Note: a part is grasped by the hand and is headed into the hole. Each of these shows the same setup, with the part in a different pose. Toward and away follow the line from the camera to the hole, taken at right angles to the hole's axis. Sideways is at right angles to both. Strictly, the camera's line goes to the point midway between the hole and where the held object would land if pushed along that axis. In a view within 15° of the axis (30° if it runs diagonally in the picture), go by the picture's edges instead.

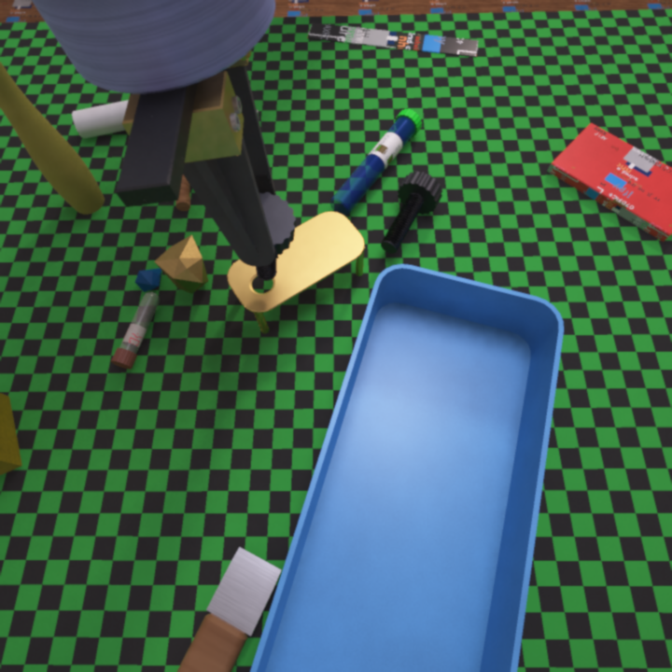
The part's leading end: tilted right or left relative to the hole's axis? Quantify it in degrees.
left, 6°

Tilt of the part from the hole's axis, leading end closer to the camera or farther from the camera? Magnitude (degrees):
farther, 8°
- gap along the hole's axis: 12 mm

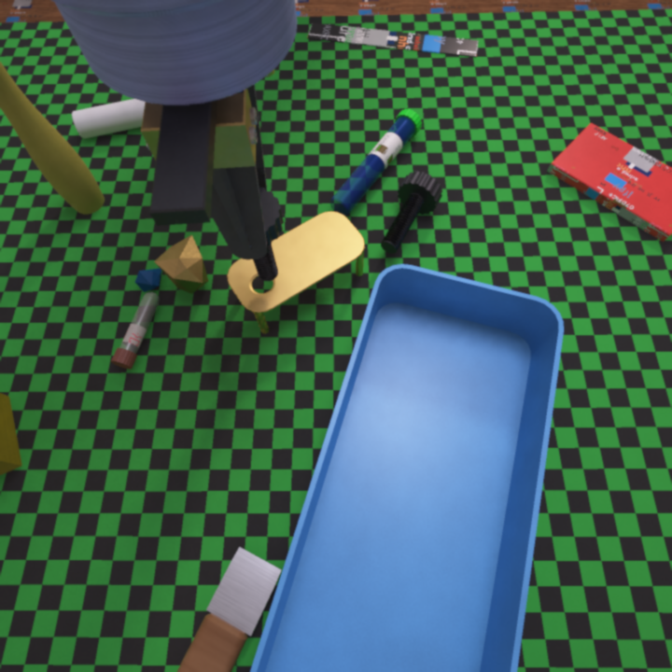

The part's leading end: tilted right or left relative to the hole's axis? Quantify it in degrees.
0°

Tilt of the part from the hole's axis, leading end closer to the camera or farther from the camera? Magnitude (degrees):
0°
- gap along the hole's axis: 11 mm

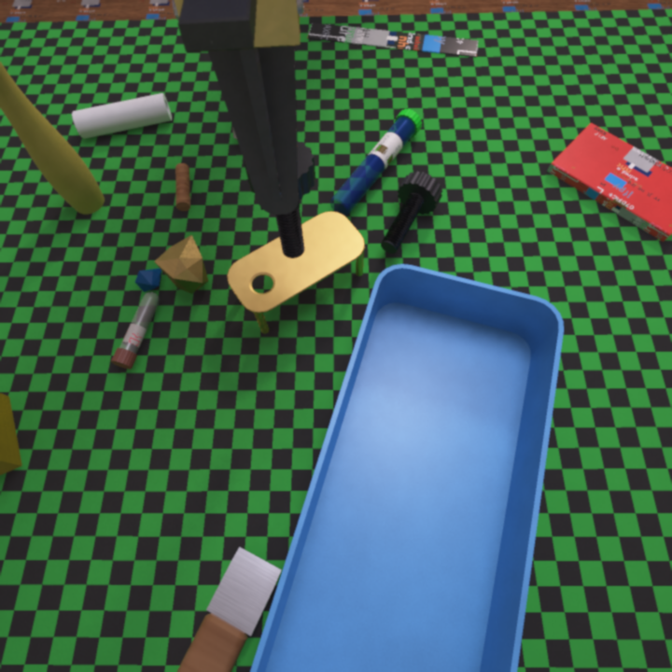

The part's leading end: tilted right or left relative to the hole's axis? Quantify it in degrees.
left, 2°

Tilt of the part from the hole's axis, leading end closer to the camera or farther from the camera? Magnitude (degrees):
closer, 8°
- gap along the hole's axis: 38 mm

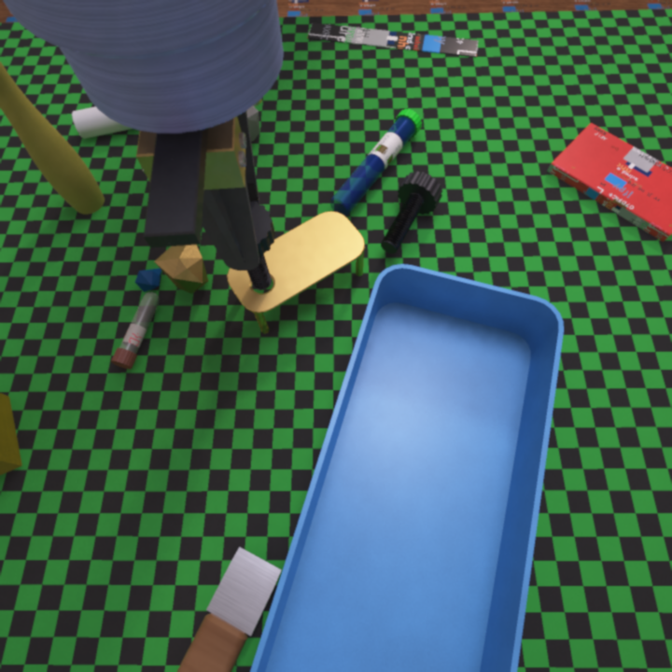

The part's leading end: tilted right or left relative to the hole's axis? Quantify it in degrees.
0°

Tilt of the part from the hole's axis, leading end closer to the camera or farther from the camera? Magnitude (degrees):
0°
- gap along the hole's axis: 2 mm

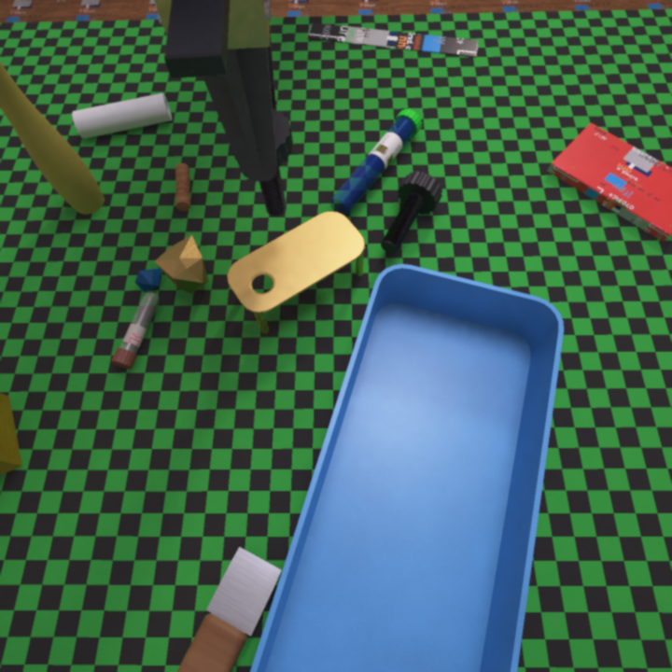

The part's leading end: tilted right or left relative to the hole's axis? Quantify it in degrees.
0°

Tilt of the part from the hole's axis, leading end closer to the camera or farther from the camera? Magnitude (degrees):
0°
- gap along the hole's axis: 29 mm

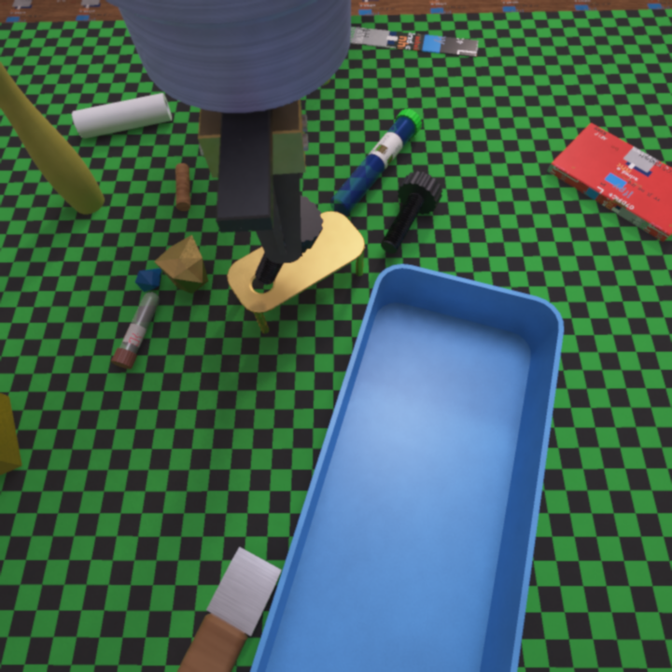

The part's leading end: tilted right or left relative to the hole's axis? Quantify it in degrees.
left, 23°
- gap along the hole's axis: 12 mm

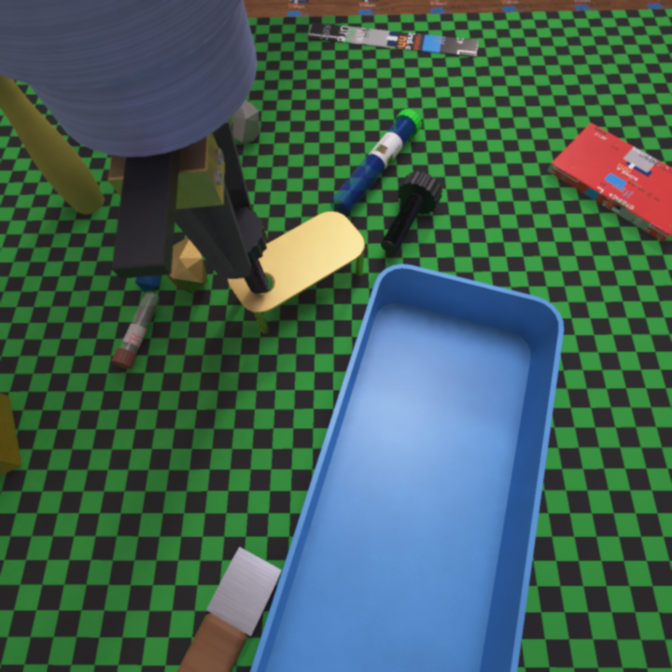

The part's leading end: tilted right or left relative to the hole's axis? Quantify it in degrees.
right, 3°

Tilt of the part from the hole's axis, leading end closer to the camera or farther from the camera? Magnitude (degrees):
farther, 1°
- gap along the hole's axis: 4 mm

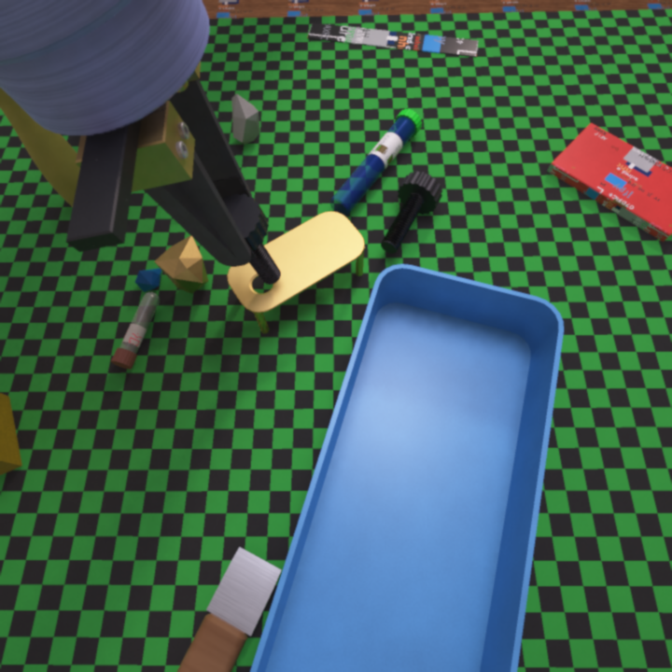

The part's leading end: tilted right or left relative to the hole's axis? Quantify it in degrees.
right, 11°
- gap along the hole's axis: 7 mm
